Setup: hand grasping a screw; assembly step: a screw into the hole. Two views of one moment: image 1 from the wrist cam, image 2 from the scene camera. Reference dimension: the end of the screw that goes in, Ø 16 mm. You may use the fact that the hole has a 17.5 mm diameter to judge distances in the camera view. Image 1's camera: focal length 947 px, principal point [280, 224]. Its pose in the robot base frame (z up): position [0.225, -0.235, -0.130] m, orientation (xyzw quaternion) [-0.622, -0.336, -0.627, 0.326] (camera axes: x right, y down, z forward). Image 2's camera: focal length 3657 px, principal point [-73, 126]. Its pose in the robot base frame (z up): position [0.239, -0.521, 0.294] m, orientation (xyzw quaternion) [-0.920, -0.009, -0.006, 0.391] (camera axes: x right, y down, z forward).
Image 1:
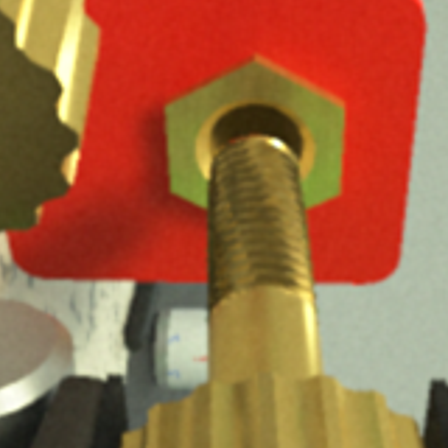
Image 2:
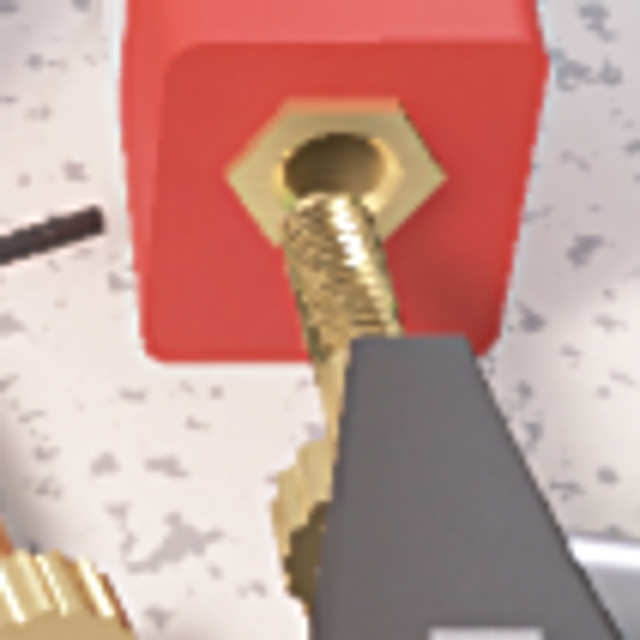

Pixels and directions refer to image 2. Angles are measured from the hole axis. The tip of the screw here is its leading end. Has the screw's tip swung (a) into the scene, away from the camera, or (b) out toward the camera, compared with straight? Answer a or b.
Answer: a
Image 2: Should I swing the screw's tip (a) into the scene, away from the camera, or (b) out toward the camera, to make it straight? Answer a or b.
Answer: b
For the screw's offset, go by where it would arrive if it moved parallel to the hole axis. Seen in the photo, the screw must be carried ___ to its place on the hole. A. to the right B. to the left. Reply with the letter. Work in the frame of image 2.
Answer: A
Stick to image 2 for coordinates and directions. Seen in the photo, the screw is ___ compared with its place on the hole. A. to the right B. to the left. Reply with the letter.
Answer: B
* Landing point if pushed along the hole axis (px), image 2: [319, 178]
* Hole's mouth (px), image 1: [255, 151]
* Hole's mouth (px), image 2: [335, 178]
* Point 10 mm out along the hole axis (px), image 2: [342, 221]
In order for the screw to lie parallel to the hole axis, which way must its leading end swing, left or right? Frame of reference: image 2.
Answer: Right
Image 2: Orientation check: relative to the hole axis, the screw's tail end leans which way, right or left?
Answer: Right
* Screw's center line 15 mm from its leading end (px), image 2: [341, 286]
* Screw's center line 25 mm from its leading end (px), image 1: [259, 271]
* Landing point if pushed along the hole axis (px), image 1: [255, 138]
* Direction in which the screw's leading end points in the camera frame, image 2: [-0.08, -0.65, 0.76]
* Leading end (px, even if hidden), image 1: [254, 172]
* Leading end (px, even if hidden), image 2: [326, 225]
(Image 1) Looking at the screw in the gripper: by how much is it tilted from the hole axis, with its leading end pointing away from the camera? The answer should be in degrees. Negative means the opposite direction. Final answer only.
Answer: -3
